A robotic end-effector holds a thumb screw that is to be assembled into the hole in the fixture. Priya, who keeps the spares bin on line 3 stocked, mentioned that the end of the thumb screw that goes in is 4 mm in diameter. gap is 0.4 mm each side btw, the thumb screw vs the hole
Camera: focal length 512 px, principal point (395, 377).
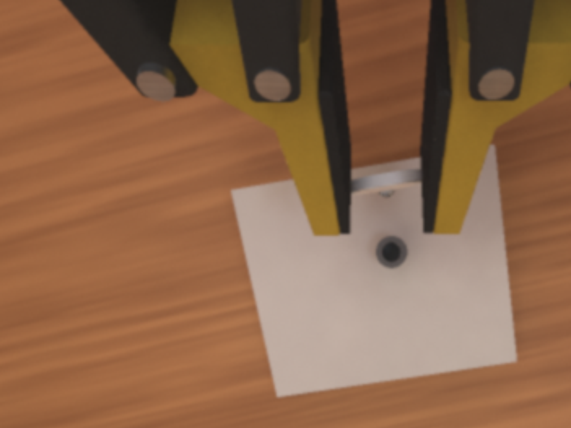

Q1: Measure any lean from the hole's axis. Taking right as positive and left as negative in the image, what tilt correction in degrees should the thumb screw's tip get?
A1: 2°
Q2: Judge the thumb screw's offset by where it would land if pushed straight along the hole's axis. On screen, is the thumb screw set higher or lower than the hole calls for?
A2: higher
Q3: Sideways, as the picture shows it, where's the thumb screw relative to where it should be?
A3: Too far left
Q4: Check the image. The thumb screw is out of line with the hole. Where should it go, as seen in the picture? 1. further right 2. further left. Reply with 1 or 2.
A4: 1
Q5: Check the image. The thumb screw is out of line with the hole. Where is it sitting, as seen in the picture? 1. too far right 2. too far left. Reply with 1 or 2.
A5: 2
